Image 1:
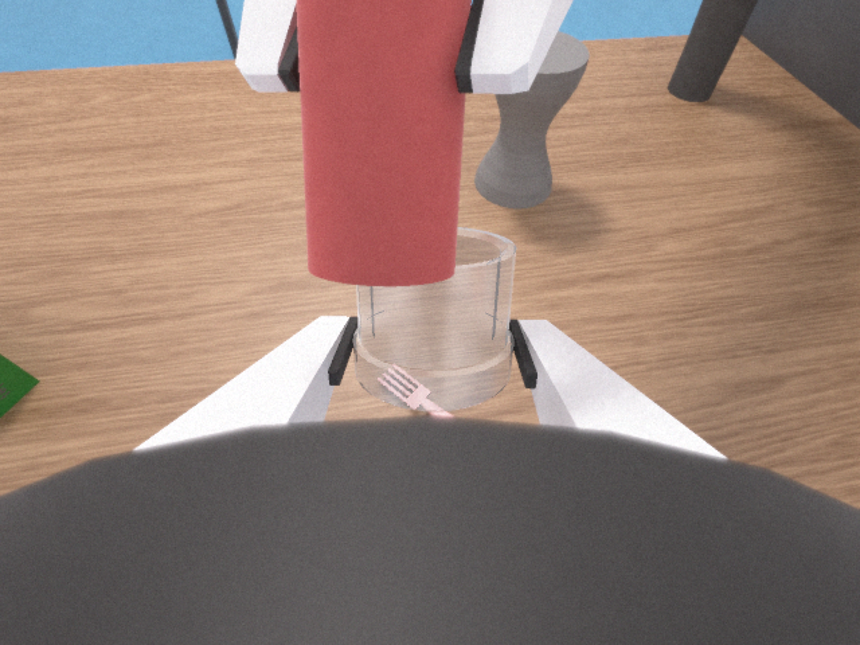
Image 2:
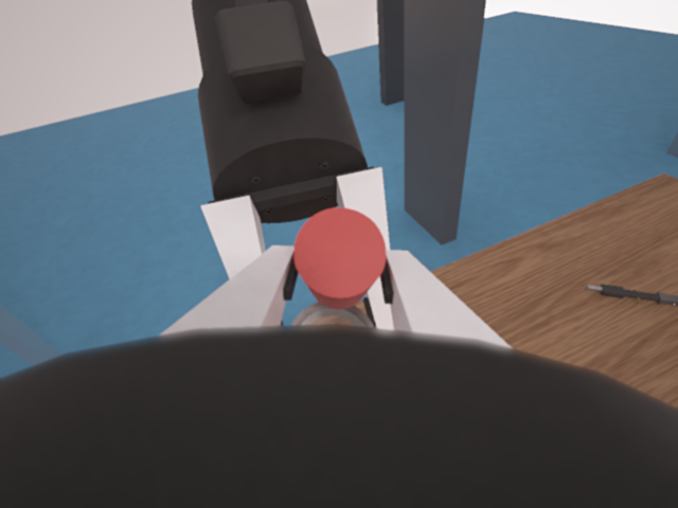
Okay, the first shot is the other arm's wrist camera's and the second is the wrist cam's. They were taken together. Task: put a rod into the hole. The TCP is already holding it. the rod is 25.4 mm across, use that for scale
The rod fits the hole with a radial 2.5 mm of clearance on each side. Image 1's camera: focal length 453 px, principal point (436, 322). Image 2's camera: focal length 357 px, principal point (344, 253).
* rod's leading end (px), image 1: (382, 268)
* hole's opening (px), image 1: (435, 243)
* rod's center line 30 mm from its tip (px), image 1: (384, 78)
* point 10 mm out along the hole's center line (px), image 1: (435, 199)
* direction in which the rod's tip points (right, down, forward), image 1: [-0.05, 0.95, 0.32]
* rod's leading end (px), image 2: (338, 278)
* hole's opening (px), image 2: (332, 345)
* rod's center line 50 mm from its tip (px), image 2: (340, 252)
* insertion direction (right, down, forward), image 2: [-0.02, 0.32, 0.95]
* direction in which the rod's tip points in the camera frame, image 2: [-0.02, 0.21, 0.98]
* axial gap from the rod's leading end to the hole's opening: 2.2 mm
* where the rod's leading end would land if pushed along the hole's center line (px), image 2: (338, 279)
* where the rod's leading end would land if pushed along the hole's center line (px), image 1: (383, 280)
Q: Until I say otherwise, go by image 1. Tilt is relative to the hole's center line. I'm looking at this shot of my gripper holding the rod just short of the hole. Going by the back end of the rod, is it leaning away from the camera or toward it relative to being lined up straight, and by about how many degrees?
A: Away from the camera, 6°
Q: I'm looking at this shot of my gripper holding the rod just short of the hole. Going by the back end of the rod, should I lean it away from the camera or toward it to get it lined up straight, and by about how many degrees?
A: Toward the camera, 6°
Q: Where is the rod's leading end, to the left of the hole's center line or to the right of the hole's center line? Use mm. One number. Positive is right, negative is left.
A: -10.4
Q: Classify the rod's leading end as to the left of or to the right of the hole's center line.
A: left
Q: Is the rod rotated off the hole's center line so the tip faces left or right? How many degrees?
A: left, 2°
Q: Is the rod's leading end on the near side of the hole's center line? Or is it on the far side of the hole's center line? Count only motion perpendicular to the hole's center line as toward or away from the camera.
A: near side
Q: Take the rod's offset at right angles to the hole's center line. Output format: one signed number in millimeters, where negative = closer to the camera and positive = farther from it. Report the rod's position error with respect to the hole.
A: -24.9
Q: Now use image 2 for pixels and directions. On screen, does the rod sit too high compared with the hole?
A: Yes
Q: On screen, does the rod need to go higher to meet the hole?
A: No
